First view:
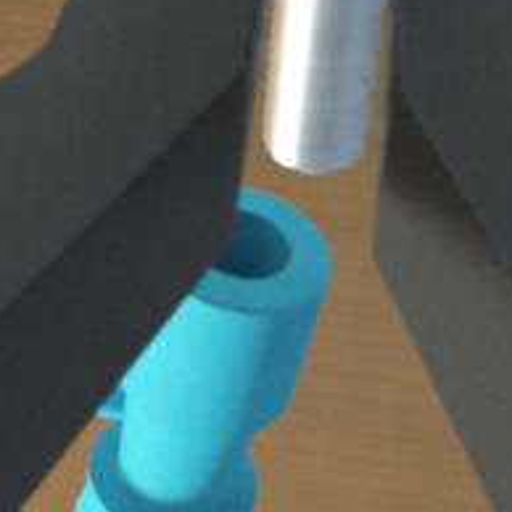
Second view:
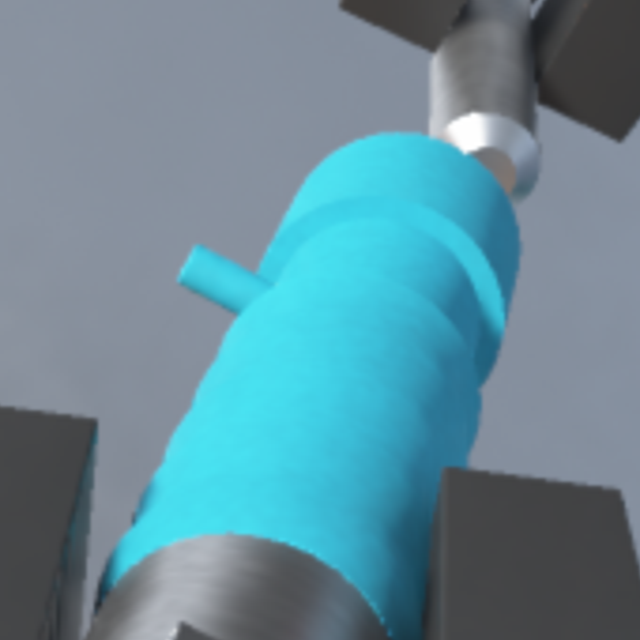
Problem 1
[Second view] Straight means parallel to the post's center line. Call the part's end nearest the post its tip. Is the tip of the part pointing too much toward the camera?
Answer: No
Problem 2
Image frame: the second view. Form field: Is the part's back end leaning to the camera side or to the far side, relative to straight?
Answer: The back end leans 8° to the camera side.
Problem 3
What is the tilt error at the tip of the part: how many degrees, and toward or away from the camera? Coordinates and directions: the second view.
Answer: 8° away from the camera
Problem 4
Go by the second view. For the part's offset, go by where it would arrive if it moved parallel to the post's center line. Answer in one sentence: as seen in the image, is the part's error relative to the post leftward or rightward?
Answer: Its error is leftward.
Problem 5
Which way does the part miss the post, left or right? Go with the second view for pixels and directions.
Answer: left
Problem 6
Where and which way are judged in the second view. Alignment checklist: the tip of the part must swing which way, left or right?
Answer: left
